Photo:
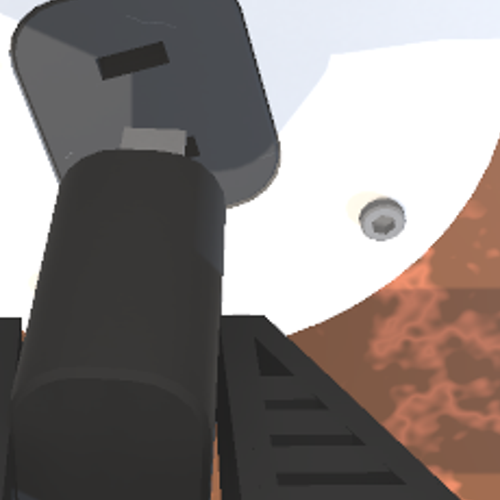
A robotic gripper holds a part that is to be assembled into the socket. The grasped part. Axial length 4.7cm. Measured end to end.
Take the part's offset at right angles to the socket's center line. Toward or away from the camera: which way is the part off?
Away from the camera

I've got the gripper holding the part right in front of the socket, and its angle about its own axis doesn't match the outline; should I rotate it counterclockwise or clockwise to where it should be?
Rotate it 16° counterclockwise.

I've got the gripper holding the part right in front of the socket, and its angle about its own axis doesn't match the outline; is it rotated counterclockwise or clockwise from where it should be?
It's rotated 16° clockwise from where it should be.

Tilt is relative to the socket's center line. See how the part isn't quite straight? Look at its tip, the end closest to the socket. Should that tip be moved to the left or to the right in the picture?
Left

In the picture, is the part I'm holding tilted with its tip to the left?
No

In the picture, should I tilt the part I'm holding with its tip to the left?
Yes
